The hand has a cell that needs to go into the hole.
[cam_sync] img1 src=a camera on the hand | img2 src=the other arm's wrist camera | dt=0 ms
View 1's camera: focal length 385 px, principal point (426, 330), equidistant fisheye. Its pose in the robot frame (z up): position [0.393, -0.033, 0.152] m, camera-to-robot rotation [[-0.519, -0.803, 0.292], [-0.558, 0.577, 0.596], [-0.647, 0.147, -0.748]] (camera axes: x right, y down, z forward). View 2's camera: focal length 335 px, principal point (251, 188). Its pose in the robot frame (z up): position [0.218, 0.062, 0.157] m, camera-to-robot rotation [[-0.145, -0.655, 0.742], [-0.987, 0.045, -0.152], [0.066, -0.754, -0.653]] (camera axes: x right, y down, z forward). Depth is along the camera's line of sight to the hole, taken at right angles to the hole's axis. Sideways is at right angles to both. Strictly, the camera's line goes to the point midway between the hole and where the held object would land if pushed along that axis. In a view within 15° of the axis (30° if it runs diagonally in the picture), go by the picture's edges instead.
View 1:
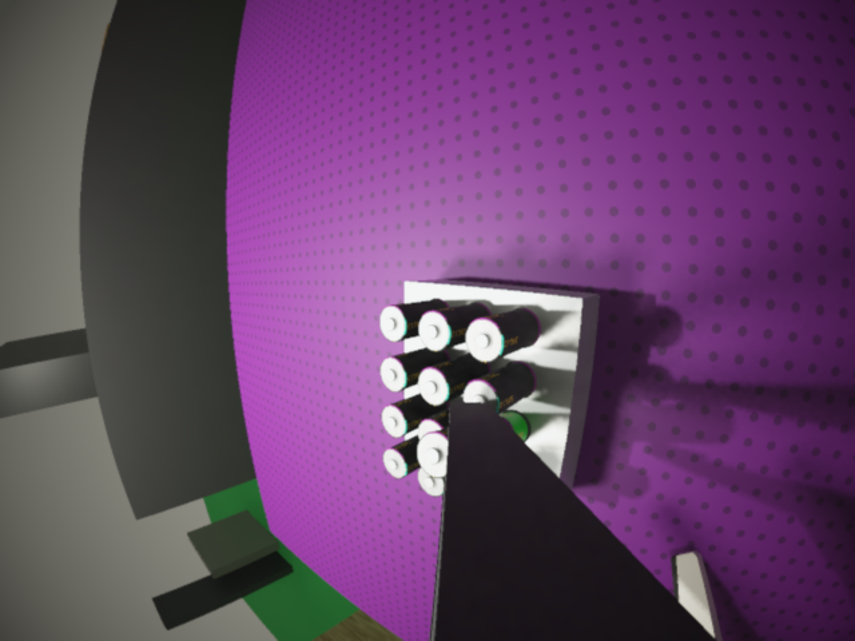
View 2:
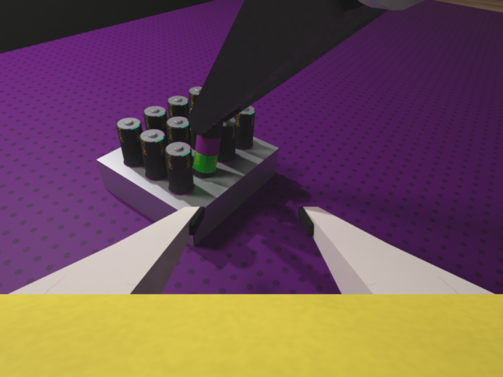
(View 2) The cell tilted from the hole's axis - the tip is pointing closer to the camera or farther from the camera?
Closer
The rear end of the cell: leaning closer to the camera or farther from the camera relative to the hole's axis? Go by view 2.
Farther
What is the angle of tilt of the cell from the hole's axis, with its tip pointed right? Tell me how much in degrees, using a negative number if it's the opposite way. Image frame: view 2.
-9
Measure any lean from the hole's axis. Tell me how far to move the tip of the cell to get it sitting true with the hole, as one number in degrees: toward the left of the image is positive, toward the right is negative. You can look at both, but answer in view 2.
-9°
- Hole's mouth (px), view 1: (514, 427)
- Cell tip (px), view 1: (511, 429)
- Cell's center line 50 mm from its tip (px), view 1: (434, 455)
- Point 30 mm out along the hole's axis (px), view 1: (472, 457)
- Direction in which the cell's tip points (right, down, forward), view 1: [0.62, 0.06, 0.78]
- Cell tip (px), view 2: (204, 167)
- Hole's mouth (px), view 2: (204, 170)
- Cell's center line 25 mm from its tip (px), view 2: (209, 131)
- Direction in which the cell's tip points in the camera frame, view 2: [-0.19, 0.84, 0.51]
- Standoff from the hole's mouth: 2.5 mm
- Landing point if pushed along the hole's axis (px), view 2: (204, 170)
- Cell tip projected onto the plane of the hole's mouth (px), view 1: (514, 427)
